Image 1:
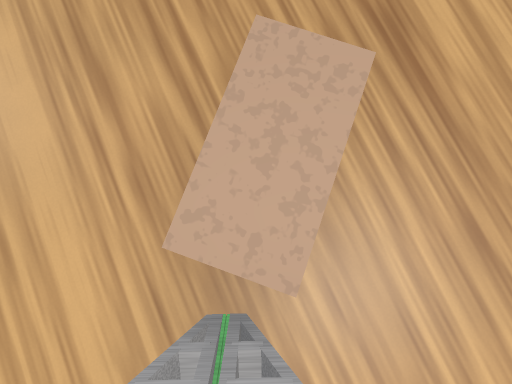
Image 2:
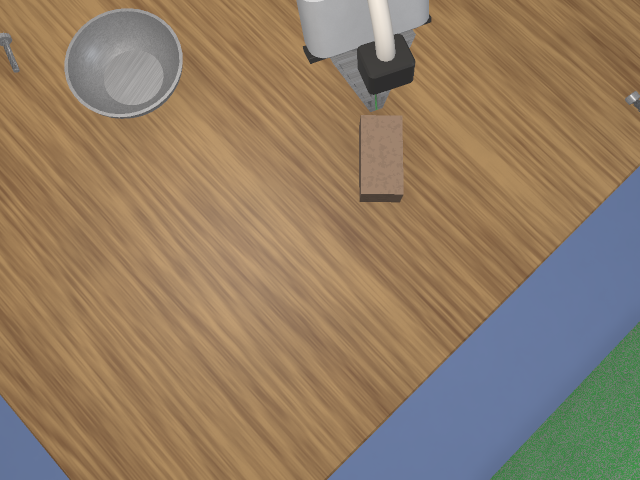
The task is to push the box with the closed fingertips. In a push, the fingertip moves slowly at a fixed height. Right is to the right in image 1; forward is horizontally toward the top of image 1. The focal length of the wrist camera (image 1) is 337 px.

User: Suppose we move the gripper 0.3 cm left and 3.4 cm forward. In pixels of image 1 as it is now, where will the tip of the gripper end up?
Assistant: [221, 222]

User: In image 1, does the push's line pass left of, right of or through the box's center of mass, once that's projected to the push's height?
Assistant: Left of it

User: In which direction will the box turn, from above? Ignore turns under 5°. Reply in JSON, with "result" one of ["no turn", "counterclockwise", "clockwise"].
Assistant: {"result": "clockwise"}
